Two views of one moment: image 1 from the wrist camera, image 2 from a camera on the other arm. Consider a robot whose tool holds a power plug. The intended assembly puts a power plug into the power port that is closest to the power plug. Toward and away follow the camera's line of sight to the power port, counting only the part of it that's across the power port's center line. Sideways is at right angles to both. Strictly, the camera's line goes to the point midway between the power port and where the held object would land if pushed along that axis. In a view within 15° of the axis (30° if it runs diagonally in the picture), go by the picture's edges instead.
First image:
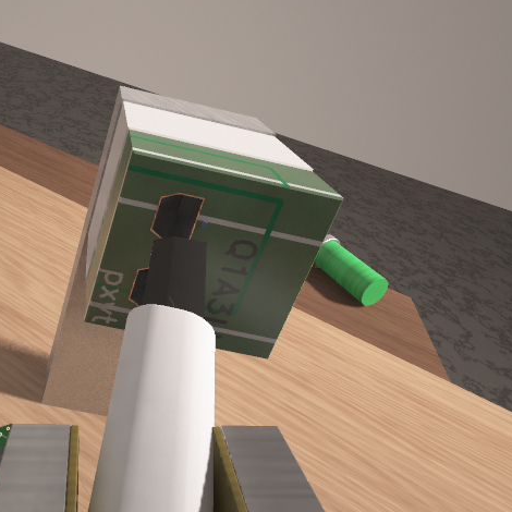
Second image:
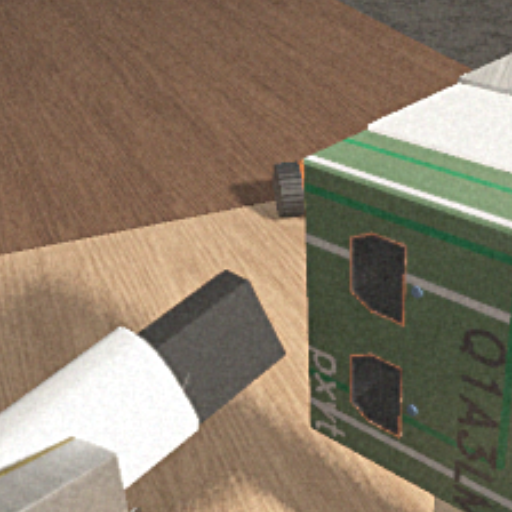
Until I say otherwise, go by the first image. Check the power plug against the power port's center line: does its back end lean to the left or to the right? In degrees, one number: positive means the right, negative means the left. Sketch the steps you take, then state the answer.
Tip at (177, 259)
30 mm back along its center line: (161, 407)
If it were straight, that would be at (210, 383)
The difference has a component of 56.5 px to the left
At about 6.33 px/mm, that's 56.5 / 6.33 = 8.9 mm
Its back end leans asin(8.9 / 30) = 17° that way, so its tip points to the right
So: -17
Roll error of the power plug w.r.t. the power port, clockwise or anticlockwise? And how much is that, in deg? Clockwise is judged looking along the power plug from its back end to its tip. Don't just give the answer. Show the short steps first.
Across its tip, its midline runs from (152, 254) to (202, 264)
Matched to the power port, that would run from (153, 251) to (201, 267)
So it's rolled about 12° anticlockwise
So: anticlockwise, 12°
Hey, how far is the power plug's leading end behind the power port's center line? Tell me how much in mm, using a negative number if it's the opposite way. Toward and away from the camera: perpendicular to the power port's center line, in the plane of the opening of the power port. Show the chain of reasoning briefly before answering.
The first image: tip at (177, 259), power port at (175, 218)
The second image: tip at (250, 307), power port at (377, 275)
Let g be the gap along the axis, d the offset away from the first image's camera, and s the offset to the right in the first image
s ≈ -2.6 mm
In the first image it looks 8.6 mm out along the axis: 0.54 g + 0.84 d + 0.02 s = 8.6
In the second image it looks 19.5 mm out along the axis: 0.73 g + 0.16 d - 0.67 s = 19.5
Solving: g = 25.7 mm, d = -6.2 mm
So: -6.2
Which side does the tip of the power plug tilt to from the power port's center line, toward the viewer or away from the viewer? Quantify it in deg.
toward, 10°
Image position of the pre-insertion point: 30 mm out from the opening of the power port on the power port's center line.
(199, 291)
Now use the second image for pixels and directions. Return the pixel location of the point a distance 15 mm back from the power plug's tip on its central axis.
(173, 366)
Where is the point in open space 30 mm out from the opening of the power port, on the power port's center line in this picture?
(257, 352)
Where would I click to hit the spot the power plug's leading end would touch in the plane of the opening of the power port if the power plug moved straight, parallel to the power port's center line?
(353, 246)
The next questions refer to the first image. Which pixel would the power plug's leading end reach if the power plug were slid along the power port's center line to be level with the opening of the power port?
(161, 202)
